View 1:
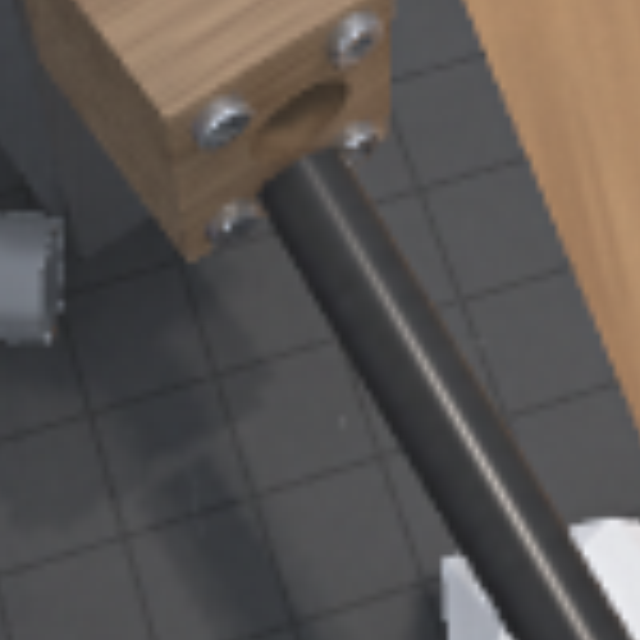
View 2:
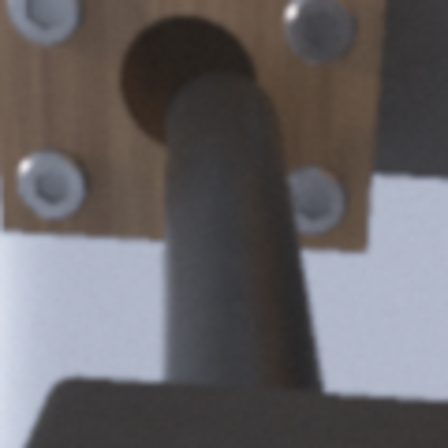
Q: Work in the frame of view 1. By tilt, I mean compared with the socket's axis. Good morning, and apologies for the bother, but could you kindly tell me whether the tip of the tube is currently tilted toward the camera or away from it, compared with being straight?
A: Toward
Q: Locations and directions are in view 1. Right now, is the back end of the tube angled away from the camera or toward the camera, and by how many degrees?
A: Away from the camera, 5 degrees
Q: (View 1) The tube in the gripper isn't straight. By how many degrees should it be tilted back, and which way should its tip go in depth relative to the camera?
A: 5°, tip away from the camera
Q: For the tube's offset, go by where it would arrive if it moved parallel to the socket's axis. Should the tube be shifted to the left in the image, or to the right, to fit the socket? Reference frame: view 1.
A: It should be shifted to the right.
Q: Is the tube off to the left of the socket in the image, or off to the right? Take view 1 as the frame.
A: It's off to the left.
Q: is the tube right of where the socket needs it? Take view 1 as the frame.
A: no
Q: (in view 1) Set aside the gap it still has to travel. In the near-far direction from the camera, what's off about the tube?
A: It's too far from the camera.
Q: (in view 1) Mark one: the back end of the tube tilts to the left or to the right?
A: left
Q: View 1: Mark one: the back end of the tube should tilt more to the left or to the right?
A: right
